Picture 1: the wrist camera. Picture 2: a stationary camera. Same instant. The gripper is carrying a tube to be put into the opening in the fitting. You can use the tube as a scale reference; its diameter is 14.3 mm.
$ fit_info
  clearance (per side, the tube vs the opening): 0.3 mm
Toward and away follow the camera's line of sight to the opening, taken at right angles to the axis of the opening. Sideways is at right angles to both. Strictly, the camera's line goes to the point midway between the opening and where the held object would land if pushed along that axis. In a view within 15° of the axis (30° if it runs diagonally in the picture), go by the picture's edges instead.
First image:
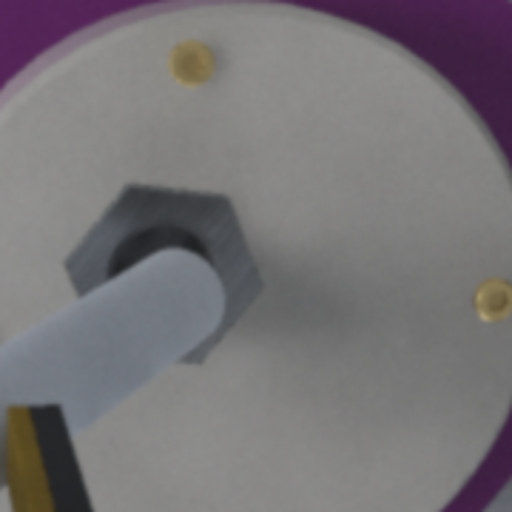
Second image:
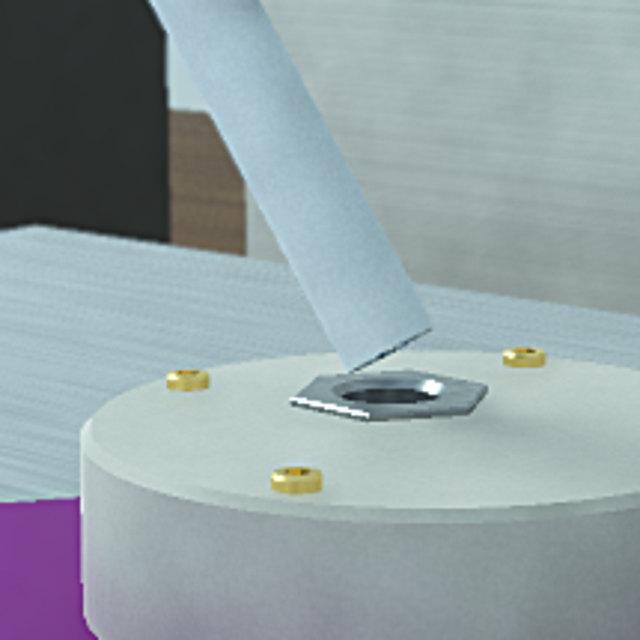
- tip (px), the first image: (178, 296)
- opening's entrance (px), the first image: (165, 276)
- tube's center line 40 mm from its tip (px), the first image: (38, 390)
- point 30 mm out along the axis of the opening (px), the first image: (191, 332)
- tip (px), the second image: (391, 350)
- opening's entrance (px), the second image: (390, 390)
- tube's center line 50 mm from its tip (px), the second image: (231, 49)
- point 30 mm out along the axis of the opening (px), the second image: (390, 186)
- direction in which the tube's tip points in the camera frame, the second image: [0.47, 0.88, -0.13]
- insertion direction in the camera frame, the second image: [0.01, 0.99, 0.16]
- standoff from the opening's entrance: 6 mm
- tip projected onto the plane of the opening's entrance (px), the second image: (391, 393)
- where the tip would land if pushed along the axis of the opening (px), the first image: (173, 285)
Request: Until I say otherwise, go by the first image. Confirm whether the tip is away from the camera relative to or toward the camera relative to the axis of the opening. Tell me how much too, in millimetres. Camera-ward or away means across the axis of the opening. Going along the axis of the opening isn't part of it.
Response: away, 2 mm
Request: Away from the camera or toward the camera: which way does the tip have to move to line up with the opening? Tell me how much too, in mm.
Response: toward, 2 mm
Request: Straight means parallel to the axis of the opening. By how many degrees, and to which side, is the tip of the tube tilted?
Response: 30.1° to the right
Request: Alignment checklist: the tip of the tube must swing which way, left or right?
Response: left
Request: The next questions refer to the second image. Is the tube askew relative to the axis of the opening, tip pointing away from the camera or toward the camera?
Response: toward
